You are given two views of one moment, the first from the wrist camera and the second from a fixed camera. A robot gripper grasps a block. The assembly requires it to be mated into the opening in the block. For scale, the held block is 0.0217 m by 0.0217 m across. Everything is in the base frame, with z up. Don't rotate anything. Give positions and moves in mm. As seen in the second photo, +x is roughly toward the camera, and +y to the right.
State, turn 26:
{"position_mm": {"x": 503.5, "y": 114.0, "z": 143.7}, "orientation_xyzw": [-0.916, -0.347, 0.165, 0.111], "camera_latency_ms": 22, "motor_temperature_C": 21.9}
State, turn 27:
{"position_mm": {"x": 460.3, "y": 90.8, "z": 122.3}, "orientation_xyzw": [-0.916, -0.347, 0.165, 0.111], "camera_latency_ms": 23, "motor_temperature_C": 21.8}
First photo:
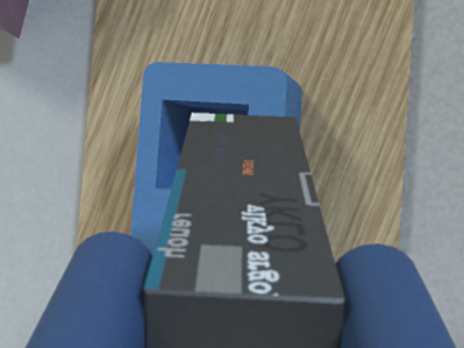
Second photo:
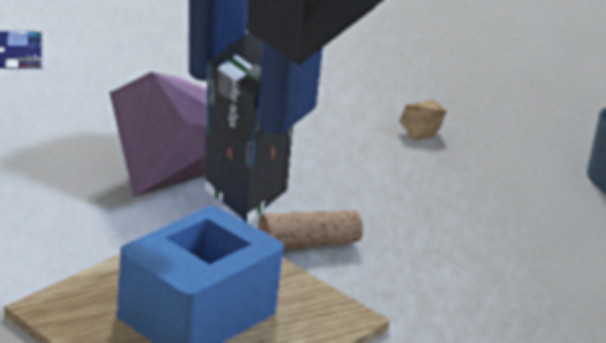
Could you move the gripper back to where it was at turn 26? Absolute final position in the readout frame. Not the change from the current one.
{"x": 503.5, "y": 114.0, "z": 143.7}
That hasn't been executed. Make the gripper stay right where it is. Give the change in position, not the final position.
{"x": 0.0, "y": 0.0, "z": 0.0}
